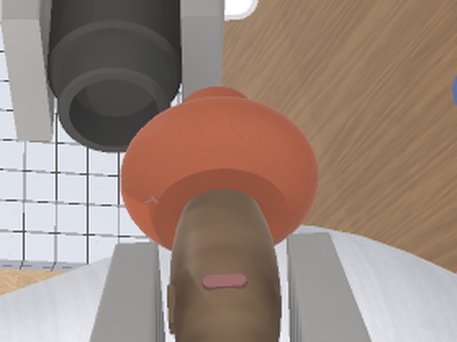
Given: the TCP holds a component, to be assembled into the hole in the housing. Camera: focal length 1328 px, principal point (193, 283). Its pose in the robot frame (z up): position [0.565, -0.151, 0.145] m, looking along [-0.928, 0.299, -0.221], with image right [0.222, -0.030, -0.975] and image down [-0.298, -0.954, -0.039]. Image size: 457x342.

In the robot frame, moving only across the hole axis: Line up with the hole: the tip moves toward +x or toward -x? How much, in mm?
3.8 mm -x
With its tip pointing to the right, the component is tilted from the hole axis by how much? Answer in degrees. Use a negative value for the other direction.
0
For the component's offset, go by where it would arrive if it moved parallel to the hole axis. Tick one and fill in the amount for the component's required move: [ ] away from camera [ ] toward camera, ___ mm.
Away from camera, 1.5 mm
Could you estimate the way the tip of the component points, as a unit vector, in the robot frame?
[-0.36, 0.93, -0.09]
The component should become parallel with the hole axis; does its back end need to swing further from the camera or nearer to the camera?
Nearer
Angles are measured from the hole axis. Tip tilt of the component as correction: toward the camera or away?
As correction, the tip should be tilted 2° away from the camera.
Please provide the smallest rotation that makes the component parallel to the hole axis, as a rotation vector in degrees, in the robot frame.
[0, 0, 2]
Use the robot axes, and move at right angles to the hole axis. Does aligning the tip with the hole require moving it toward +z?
Yes
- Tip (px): (216, 115)
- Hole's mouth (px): (114, 113)
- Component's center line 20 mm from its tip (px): (222, 246)
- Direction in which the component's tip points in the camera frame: [-0.02, -0.77, 0.63]
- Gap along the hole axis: 2.1 mm
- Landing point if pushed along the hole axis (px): (215, 102)
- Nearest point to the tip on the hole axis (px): (113, 126)
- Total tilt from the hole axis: 2 deg
